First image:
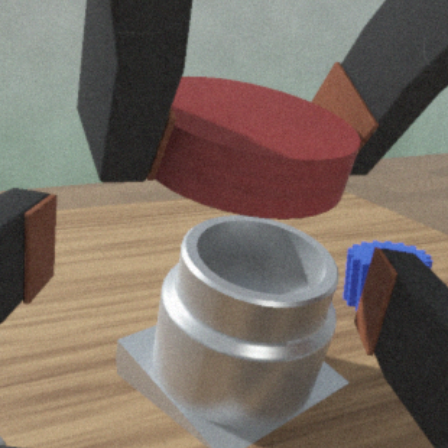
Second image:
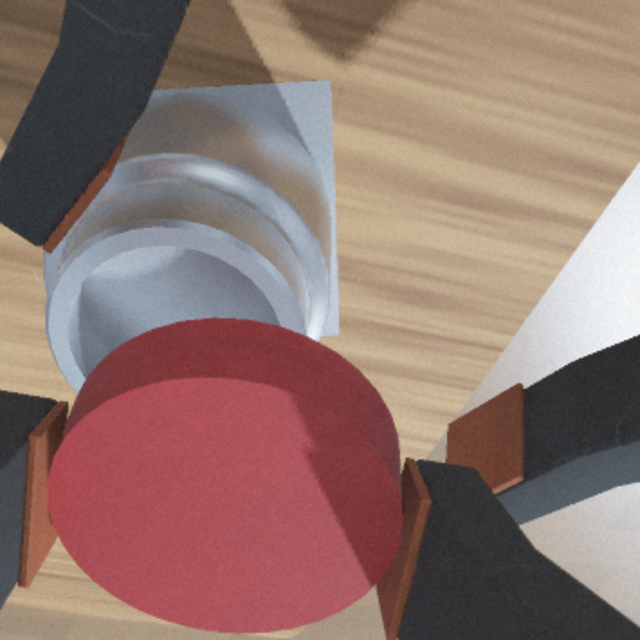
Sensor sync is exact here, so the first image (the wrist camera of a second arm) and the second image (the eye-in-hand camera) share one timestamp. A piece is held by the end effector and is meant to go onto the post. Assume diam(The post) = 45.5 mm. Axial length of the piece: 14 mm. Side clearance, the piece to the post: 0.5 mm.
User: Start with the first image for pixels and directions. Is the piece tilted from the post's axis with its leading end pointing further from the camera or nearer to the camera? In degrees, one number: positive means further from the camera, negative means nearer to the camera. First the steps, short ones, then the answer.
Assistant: Leading end at (241, 167)
10 mm back along its center line: (250, 128)
If it were straight, that would be at (249, 128)
The difference has a component of 0.1 px further from the camera
At about 1.42 px/mm, that's 0.1 / 1.42 = 0.1 mm
Its rear end leans asin(0.1 / 10) = 1° that way, so its leading end points nearer to the camera
Answer: -1
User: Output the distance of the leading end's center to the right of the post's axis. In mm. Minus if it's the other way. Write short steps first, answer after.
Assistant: Leading end at (241, 167), post at (262, 254)
Gap along the axis ≈ 27.1 mm
Pushed straight on, it lands at (223, 259)
Its miss has a component of 36.9 px to the left
Scale that way ≈ 3.6 px/mm
Offset = 36.9 / 3.6 = 10.2 mm
Answer: -10.2
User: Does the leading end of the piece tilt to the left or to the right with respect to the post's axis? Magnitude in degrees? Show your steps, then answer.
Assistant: Leading end at (241, 167)
10 mm back along its center line: (250, 128)
If it were straight, that would be at (249, 128)
The difference has a component of 0.7 px to the right
At about 4.28 px/mm, that's 0.7 / 4.28 = 0.2 mm
Its rear end leans asin(0.2 / 10) = 1° that way, so its leading end points to the left
Answer: 1° left
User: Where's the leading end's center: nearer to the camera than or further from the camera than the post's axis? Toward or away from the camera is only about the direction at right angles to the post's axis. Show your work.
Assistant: The first image: leading end at (241, 167), post at (262, 254)
The second image: leading end at (234, 459), post at (175, 345)
Let g be the gap along the axis, d the offset away from the first image's camera, and s the offset to the right in the first image
s ≈ -10.2 mm
In the first image it looks 19.3 mm out along the axis: 0.86 g + 0.52 d + 0.02 s = 19.3
In the second image it looks 12.5 mm across the axis (right is positive): -0.49 d - 0.87 s = 12.5
Solving: g = 27.2 mm, d = -7.4 mm
Answer: Nearer
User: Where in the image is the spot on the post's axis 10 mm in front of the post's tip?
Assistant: (269, 223)
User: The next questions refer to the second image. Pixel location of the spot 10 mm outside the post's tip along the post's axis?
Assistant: (168, 379)
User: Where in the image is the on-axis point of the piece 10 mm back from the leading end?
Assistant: (227, 504)
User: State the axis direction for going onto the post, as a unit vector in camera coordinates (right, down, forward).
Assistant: [0.04, -0.71, 0.71]
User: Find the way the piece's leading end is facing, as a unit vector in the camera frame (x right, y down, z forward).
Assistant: [0.06, -0.70, 0.71]
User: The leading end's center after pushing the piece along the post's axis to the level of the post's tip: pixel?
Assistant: (247, 356)
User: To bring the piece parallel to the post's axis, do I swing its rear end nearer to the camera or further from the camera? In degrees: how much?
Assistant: 0°
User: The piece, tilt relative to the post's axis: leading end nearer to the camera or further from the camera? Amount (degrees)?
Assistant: 0°
